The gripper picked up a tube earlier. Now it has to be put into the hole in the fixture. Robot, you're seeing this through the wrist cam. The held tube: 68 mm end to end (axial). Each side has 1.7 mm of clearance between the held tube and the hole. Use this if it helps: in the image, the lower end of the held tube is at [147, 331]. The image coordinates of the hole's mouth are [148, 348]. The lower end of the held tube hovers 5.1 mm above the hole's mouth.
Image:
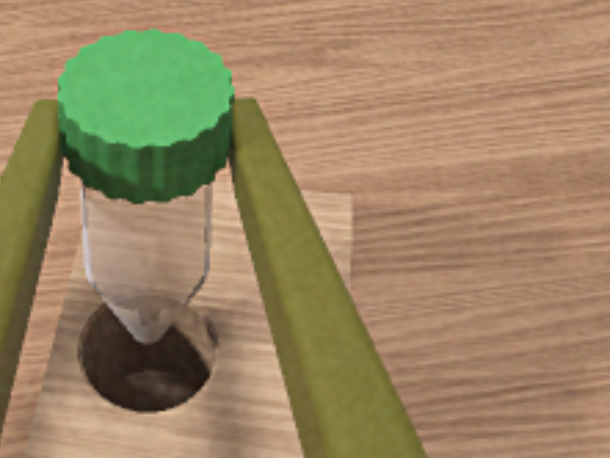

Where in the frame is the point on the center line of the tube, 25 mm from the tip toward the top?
[147, 250]

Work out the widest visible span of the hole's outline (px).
133

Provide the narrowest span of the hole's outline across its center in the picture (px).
117

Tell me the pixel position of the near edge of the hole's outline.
[151, 409]

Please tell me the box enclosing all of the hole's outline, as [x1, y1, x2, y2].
[81, 292, 215, 409]

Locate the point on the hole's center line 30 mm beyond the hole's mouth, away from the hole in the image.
[144, 257]

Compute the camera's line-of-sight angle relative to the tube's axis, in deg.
37

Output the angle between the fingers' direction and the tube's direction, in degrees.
73

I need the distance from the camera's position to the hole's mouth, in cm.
25.3 cm

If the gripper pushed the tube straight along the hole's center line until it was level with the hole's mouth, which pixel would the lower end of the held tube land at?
[148, 345]

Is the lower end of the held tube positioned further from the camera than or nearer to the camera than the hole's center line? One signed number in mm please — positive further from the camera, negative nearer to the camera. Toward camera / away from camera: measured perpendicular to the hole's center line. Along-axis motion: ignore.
1

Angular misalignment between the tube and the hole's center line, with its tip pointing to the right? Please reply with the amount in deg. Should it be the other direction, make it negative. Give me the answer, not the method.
-1

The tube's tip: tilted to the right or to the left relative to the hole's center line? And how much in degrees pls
1° left

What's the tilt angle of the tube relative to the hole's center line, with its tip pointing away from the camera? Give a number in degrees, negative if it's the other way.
-2

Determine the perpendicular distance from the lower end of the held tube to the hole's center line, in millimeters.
1

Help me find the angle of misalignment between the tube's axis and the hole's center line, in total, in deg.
3
